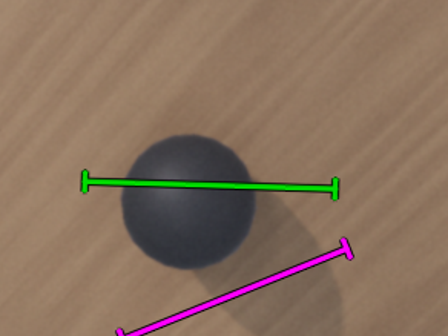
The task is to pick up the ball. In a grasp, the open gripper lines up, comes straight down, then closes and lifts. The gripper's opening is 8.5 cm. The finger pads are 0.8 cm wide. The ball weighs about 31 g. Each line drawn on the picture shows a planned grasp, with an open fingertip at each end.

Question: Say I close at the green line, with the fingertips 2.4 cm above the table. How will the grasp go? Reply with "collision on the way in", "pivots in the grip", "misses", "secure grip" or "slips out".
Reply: secure grip
